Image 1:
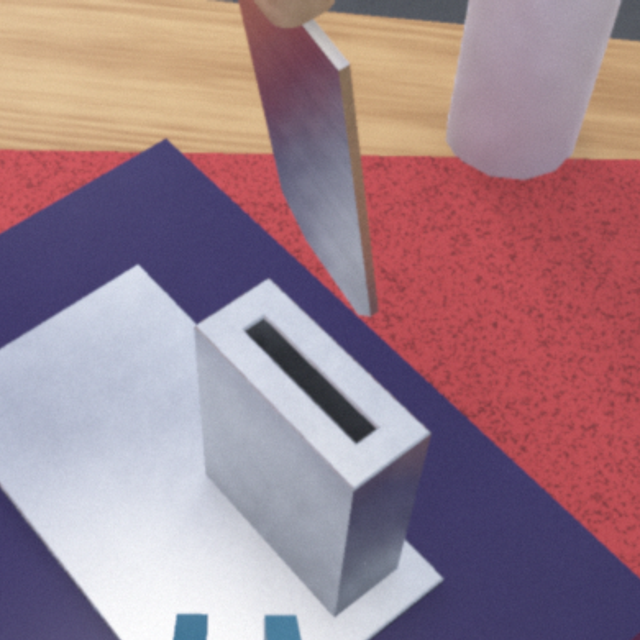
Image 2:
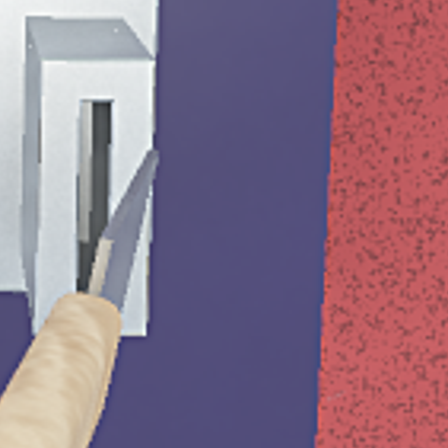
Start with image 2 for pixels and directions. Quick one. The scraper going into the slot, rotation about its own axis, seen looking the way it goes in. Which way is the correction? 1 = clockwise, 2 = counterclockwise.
2

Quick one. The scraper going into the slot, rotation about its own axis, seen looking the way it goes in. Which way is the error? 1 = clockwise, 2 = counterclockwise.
1

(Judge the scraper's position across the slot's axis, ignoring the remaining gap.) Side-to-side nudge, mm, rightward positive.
-5 mm

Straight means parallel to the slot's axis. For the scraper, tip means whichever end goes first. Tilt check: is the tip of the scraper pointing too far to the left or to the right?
right

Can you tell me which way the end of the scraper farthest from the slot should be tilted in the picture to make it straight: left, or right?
Right

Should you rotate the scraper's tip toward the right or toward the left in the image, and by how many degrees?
Toward the left, 12°
